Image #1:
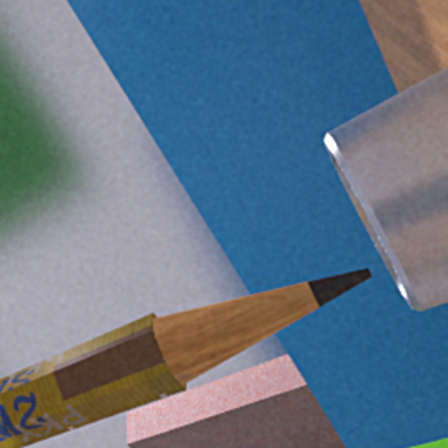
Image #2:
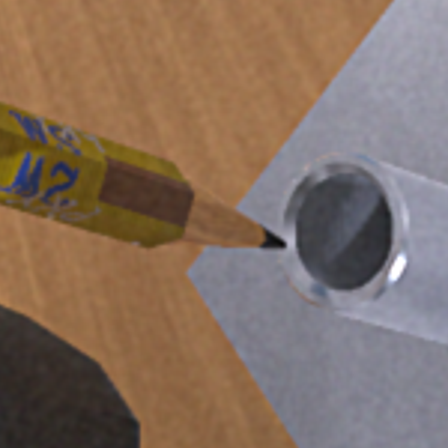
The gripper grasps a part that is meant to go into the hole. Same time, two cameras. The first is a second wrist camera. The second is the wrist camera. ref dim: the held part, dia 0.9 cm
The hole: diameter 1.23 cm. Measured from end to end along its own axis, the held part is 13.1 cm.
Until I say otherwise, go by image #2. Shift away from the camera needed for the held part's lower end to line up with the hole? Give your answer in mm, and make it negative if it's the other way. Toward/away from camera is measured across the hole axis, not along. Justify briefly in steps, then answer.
Image #2: leading end at (283,244), hole at (335,229)
Image #1: leading end at (370,272), hole at (367,223)
Let g be the gap along the axis, d the offset away from image #2's camera, and s the offset downward in image #2
s ≈ 3.2 mm
In image #2 it looks 4.6 mm out along the axis: 0.66 g + 0.75 d - 0.01 s = 4.6
In image #1 it looks 1.4 mm out along the axis: 1.0 g + 0.03 d - 0.01 s = 1.4
Solving: g = 1.3 mm, d = 5.0 mm
Answer: -5.0
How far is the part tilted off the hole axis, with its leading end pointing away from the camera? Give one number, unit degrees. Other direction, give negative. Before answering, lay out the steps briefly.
Leading end at (283,244)
30 mm back along its center line: (74,177)
If it were straight, that would be at (63,177)
The difference has a component of 10.6 px closer to the camera
At about 6.33 px/mm, that's 10.6 / 6.33 = 1.7 mm
Its tail end leans asin(1.7 / 30) = 3° that way, so its leading end points farther from the camera
Answer: 3
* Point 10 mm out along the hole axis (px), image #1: (243,279)
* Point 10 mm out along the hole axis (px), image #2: (266,207)
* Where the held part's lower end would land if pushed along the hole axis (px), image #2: (291,247)
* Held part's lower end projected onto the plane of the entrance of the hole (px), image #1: (386,265)
